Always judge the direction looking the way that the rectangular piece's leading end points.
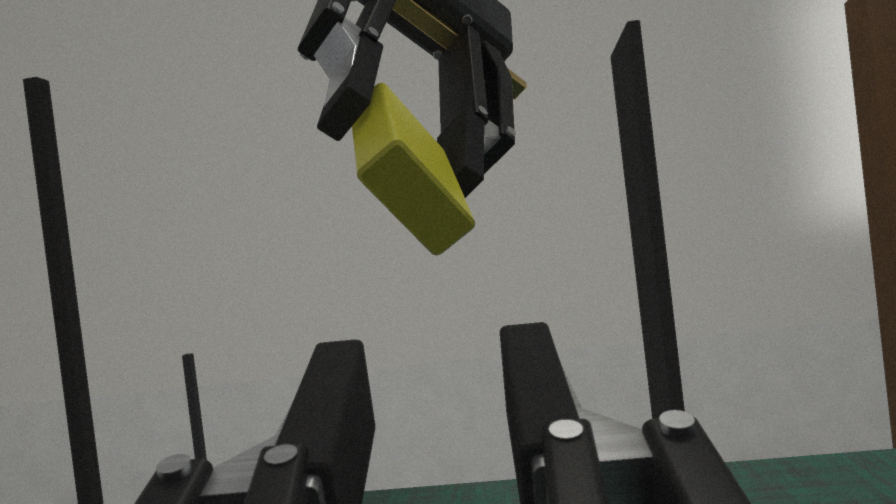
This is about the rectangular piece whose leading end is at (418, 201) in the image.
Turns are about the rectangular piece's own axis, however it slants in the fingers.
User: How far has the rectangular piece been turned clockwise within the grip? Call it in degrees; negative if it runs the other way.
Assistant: -14
